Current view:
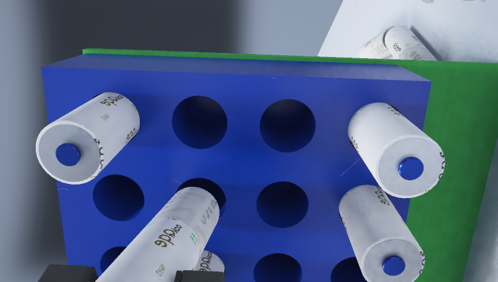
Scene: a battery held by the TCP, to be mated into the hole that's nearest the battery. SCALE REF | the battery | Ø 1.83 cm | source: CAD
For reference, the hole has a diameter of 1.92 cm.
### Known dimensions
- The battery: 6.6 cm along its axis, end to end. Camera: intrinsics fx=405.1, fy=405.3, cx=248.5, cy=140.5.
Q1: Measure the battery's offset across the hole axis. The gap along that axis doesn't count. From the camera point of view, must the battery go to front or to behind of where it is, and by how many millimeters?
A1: To front, 1.7 mm
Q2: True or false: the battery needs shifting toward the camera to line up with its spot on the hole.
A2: True
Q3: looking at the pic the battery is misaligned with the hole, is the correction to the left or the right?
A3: to the right
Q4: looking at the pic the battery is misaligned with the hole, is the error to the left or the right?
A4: to the left
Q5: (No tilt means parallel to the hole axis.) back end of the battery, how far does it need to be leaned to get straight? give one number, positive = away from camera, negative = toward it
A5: +5°
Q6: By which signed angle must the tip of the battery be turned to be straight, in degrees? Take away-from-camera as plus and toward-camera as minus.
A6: -5°
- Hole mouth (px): (200, 201)
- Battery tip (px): (194, 210)
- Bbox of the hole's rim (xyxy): [174, 178, 226, 224]
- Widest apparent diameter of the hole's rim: 52 px
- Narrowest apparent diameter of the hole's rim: 46 px
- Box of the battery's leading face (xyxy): [170, 186, 219, 234]
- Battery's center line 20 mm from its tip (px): (178, 234)
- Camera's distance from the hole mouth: 15.2 cm
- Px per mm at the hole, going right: 2.7
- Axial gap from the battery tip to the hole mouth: 0.44 cm
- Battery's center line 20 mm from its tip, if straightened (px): (184, 242)
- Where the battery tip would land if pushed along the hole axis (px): (196, 204)
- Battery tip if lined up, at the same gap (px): (198, 207)
